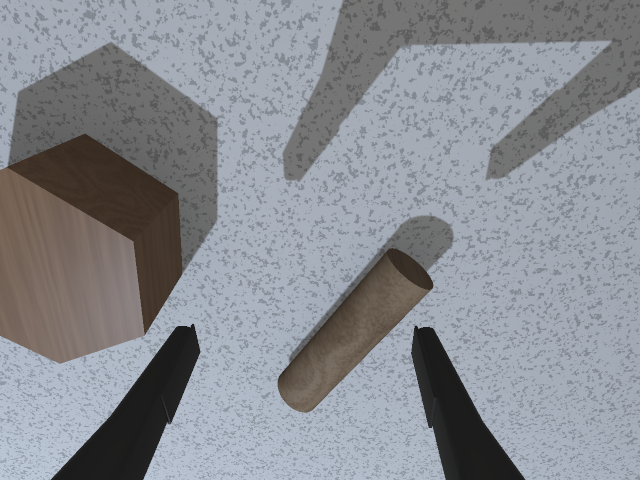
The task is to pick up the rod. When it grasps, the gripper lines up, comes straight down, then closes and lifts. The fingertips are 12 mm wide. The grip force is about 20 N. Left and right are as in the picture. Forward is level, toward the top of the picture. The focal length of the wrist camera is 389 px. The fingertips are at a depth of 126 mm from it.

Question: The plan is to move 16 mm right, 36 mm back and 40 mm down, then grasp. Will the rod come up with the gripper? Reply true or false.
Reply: false

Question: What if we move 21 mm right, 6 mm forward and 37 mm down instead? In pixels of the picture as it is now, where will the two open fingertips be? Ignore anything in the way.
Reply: (276, 263) and (451, 263)

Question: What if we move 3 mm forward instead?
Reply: (196, 331) and (413, 332)
